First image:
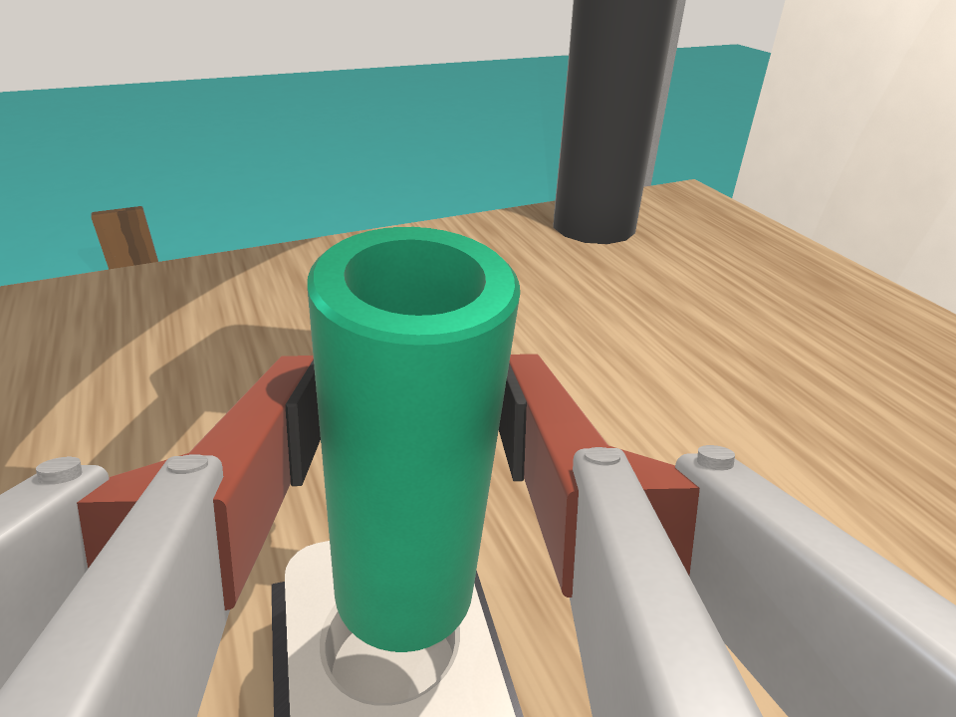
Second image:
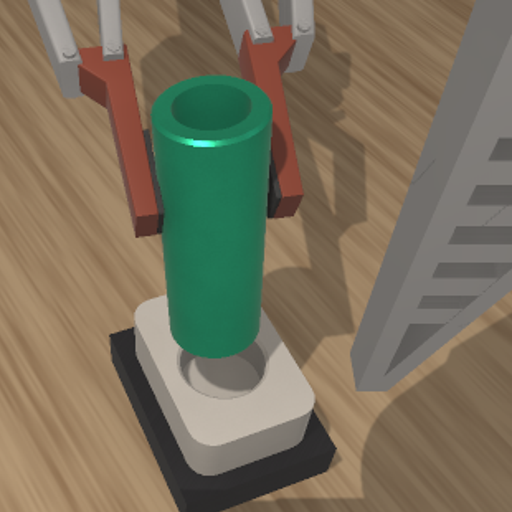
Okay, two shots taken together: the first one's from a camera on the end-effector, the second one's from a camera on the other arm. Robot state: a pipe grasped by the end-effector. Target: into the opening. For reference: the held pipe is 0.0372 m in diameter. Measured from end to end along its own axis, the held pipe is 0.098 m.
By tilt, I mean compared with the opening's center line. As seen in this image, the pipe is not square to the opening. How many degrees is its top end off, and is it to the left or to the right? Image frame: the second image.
4 degrees, to the left

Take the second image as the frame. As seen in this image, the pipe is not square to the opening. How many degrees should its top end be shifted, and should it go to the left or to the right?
4 degrees, to the right

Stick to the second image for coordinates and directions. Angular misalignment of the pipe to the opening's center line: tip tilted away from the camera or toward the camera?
Toward

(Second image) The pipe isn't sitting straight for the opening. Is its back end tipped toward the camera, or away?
Away

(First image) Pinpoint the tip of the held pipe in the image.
(404, 584)

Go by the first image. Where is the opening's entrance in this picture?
(390, 634)

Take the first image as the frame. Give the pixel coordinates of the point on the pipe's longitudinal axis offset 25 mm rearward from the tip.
(406, 528)

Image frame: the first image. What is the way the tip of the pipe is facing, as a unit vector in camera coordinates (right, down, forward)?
[-0.09, 0.77, 0.63]

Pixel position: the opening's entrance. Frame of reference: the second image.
(222, 360)

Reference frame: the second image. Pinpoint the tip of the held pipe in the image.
(214, 323)

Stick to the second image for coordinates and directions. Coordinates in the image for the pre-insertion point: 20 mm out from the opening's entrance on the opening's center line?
(226, 332)

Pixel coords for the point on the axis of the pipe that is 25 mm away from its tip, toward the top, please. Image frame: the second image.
(214, 280)

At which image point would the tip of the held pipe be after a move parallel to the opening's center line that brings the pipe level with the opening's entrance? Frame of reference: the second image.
(211, 359)

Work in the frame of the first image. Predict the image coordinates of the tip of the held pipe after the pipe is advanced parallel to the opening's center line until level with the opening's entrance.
(407, 637)

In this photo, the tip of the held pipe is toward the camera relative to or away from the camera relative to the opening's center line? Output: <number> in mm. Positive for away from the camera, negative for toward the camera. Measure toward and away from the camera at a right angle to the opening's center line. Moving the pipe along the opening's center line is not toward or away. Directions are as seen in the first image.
-1.6

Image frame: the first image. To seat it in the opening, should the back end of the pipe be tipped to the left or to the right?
left

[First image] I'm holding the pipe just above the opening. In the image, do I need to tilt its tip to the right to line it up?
Yes
